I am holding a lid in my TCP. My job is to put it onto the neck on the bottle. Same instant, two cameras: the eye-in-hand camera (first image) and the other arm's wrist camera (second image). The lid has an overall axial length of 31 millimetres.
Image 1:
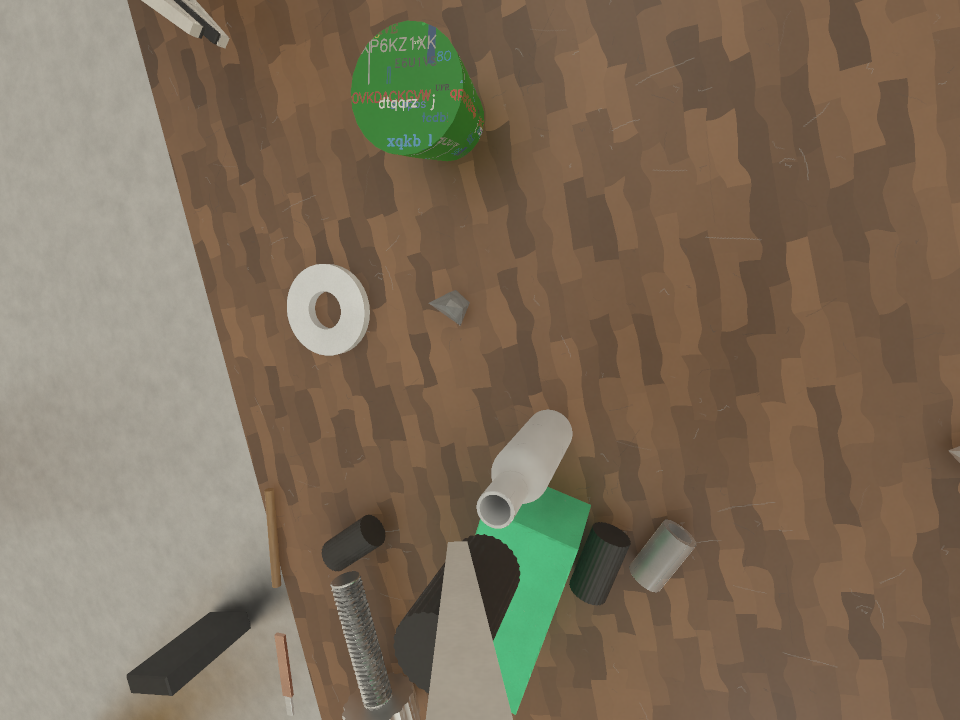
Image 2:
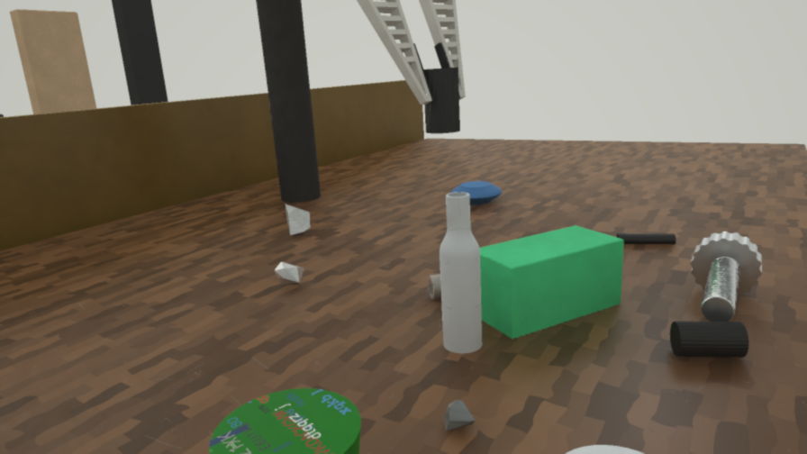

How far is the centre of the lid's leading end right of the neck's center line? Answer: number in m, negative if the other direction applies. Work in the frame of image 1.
+0.008

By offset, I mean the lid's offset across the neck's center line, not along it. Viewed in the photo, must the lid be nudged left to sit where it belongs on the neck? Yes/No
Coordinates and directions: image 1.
Yes
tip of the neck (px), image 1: [495, 510]
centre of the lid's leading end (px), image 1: [486, 567]
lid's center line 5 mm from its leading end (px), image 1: [479, 578]
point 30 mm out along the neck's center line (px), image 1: [460, 560]
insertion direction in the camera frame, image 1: [0.32, -0.15, 0.93]
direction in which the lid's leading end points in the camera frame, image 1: [0.32, -0.15, 0.93]
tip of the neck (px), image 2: [457, 194]
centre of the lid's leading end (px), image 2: [443, 131]
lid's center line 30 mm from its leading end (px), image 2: [440, 70]
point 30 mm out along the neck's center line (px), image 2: [455, 136]
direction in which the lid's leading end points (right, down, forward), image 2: [0.06, 0.96, 0.27]
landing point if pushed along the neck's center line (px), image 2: [445, 193]
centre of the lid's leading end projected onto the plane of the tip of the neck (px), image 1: [519, 511]
